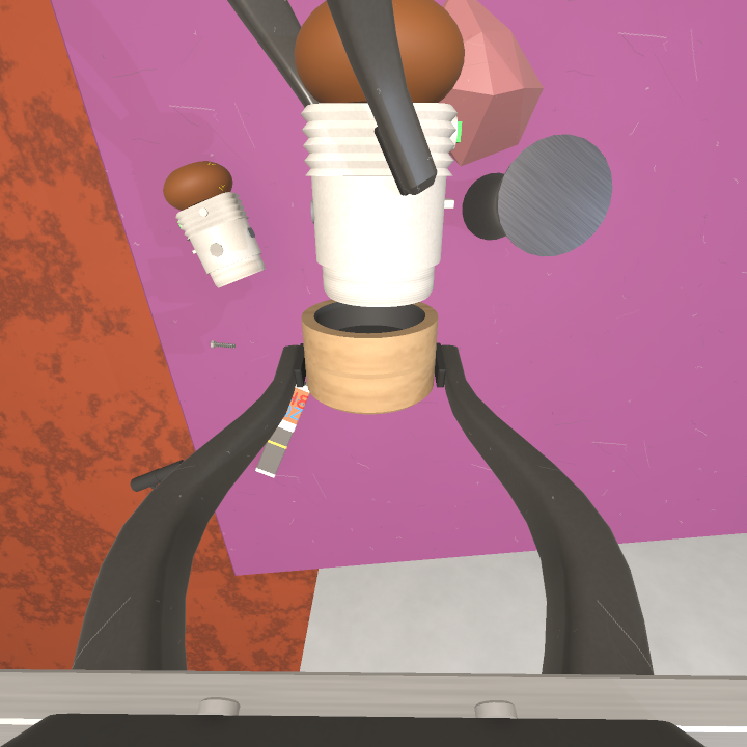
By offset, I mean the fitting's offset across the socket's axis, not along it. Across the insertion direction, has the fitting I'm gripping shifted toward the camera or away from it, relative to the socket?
It has shifted toward the camera.
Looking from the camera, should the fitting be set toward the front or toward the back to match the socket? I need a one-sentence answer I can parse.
It should be set toward the back.
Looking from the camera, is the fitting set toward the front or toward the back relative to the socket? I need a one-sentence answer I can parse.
It is set toward the front.
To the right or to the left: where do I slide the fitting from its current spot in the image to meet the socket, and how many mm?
To the left, 2.6 mm
